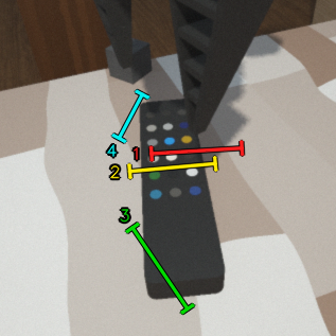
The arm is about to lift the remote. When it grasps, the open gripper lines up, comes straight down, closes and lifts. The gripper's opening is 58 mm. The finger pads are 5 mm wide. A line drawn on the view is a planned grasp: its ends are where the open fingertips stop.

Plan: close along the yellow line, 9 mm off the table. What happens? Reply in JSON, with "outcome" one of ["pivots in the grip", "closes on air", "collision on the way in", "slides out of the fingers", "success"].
{"outcome": "success"}
